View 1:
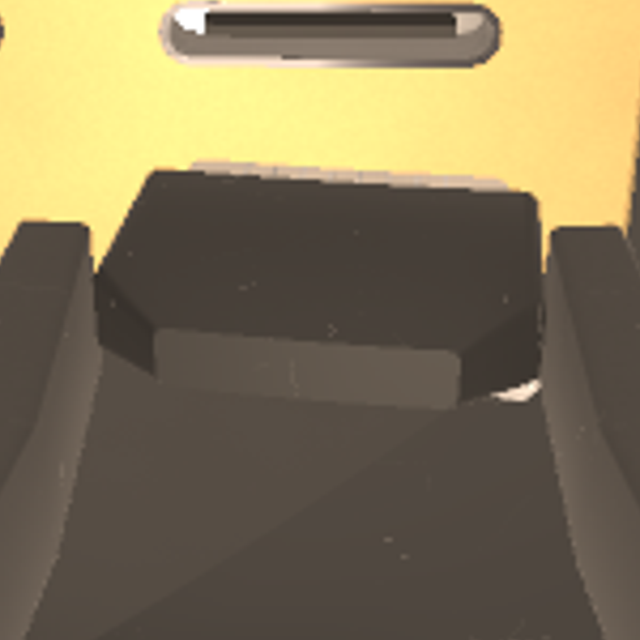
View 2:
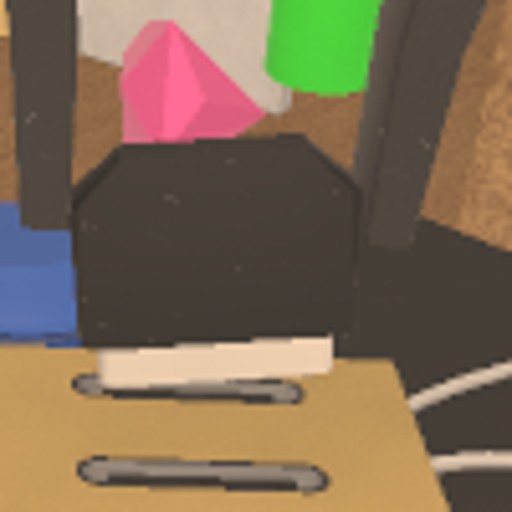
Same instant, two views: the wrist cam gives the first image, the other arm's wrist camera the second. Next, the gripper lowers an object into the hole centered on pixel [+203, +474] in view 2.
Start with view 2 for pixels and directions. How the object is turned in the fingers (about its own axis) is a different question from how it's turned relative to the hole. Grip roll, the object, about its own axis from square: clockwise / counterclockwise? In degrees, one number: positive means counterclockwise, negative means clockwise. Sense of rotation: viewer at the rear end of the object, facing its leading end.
0
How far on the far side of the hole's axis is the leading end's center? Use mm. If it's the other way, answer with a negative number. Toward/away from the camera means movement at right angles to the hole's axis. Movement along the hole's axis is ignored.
+11.7
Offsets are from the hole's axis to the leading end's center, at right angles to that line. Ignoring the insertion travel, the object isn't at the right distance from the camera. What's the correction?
Bring it closer to the camera.
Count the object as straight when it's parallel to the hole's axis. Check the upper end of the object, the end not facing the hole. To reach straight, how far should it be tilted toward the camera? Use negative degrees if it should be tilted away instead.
3°
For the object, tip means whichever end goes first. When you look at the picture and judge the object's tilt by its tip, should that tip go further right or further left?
The tip should go further left.
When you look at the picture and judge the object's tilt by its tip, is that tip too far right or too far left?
The tip is too far right.
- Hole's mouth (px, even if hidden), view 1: (328, 230)
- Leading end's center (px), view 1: (347, 189)
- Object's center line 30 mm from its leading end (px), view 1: (309, 350)
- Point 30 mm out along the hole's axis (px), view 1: (328, 398)
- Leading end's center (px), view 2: (216, 374)
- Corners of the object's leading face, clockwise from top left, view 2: (100, 375), (327, 359), (333, 374), (102, 389)
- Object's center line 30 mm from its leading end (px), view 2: (212, 168)
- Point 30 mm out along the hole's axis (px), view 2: (227, 280)
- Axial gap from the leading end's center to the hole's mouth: 9.8 mm
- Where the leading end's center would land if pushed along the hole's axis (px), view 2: (209, 433)
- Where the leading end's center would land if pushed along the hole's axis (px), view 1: (346, 143)
